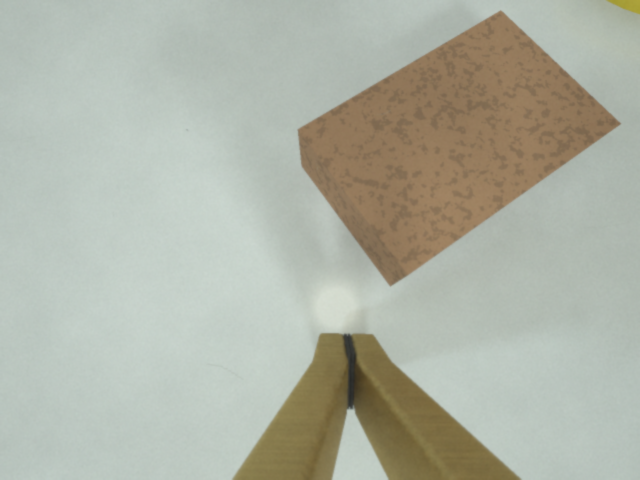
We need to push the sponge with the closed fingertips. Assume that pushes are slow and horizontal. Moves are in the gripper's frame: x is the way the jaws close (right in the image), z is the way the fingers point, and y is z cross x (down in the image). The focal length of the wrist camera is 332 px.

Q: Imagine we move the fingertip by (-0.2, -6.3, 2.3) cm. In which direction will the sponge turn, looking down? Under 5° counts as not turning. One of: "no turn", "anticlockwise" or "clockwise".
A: clockwise

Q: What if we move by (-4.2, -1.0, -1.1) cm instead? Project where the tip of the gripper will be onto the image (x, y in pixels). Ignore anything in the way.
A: (219, 339)

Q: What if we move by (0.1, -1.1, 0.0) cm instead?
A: (348, 328)
